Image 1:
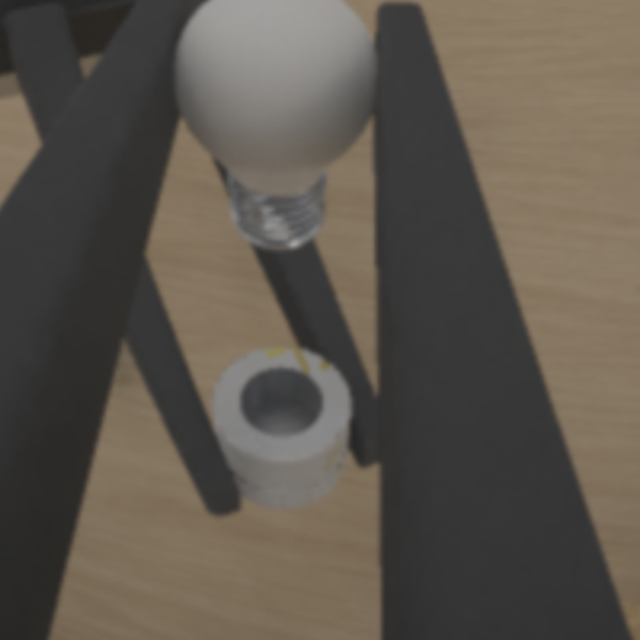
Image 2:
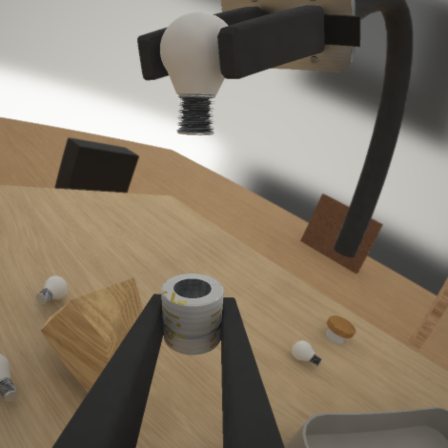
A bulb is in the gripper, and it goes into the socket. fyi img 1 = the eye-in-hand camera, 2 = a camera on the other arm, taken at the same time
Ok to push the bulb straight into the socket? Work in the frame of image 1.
Yes. It's lined up and straight, so guide it straight in.
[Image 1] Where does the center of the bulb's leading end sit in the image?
[277, 214]
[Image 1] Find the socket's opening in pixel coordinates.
[281, 401]
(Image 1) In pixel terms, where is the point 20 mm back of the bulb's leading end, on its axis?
[276, 112]
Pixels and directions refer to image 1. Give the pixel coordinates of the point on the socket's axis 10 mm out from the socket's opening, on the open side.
[280, 373]
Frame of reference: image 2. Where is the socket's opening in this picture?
[192, 288]
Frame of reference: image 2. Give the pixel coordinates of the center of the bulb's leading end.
[195, 133]
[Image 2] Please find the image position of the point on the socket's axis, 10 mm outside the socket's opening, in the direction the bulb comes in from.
[192, 263]
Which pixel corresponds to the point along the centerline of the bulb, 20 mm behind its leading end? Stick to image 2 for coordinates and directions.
[197, 68]
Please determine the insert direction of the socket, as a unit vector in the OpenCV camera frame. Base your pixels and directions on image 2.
[-0.04, 0.96, 0.28]
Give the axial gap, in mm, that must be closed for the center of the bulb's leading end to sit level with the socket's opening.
53 mm
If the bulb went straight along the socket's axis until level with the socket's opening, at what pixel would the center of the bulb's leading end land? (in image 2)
[192, 288]
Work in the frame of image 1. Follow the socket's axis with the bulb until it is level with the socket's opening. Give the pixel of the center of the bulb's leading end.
[281, 401]
